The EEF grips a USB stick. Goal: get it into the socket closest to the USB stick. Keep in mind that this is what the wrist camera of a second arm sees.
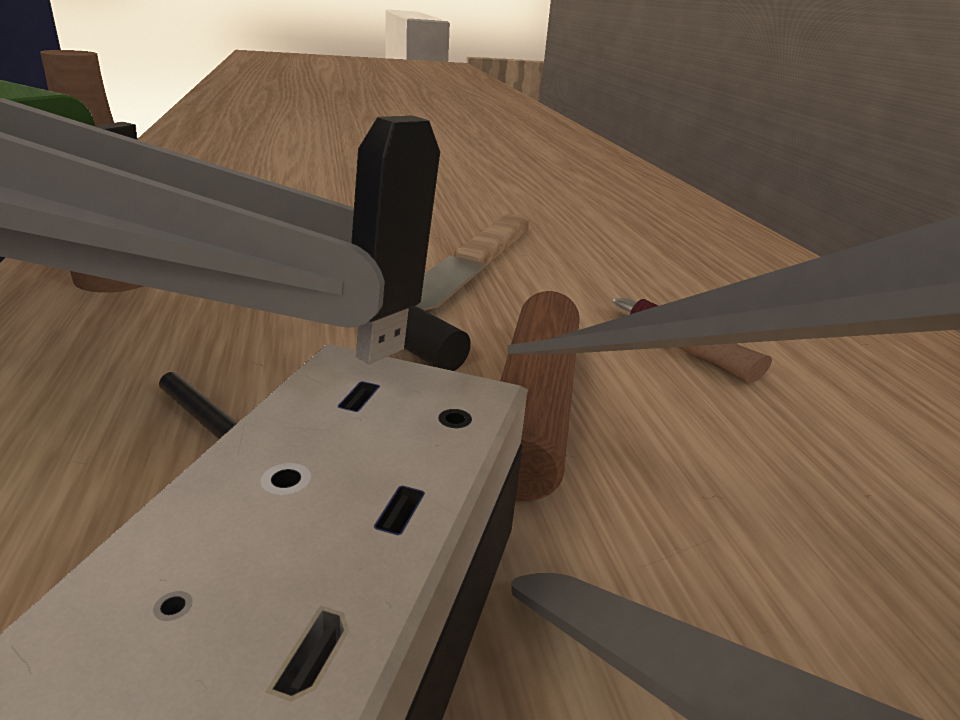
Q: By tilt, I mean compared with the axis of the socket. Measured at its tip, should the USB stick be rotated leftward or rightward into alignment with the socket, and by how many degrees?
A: Rightward, 5°

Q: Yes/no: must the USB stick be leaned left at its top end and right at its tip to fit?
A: yes

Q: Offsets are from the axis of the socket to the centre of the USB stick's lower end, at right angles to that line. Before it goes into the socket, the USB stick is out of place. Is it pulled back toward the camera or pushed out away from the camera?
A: Pulled back

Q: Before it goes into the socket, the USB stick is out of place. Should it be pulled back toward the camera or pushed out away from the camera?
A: Pushed out

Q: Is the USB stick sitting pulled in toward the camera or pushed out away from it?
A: Pulled in toward the camera, 2.2 mm.

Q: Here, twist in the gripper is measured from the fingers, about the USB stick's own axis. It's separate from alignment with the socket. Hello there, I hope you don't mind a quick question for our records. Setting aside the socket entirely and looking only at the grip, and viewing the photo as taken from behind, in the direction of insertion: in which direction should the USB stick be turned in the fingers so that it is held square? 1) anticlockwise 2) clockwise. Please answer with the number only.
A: 1

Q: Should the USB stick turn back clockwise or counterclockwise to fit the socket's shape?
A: counterclockwise

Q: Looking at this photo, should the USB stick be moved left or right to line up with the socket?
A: It should be moved left.

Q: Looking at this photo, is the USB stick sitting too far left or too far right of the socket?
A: It's sitting too far right.
